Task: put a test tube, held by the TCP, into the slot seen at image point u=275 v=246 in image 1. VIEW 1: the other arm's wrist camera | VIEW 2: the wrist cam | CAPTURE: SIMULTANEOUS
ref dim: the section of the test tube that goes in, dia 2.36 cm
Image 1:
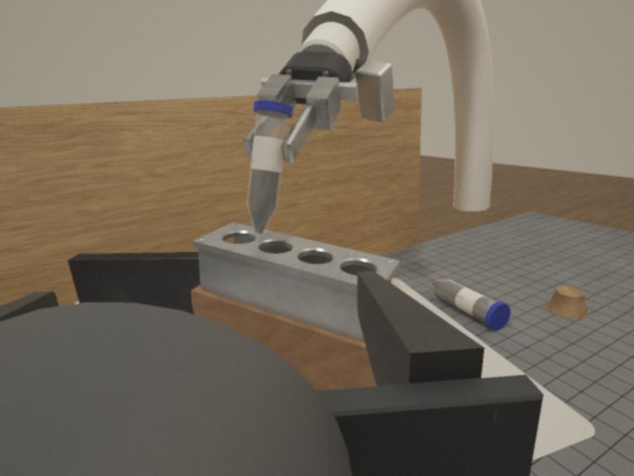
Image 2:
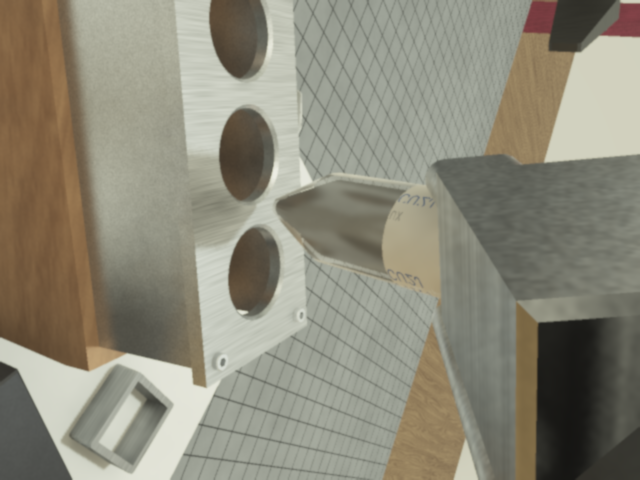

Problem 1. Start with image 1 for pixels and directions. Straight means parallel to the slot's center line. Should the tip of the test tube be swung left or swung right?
It should be swung right.
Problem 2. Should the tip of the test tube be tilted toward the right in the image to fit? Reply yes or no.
yes
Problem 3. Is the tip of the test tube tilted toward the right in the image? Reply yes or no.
no
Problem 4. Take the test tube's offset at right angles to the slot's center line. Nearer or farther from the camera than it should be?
farther
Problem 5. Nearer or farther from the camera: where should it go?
nearer
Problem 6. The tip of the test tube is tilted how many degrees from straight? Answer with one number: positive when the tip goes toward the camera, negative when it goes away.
+15°
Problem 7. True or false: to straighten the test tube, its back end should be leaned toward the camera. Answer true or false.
true
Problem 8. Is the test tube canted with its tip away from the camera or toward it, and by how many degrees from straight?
Tip toward the camera, 15°
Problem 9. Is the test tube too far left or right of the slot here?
left
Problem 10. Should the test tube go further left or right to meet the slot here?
right
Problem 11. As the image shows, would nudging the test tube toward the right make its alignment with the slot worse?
No
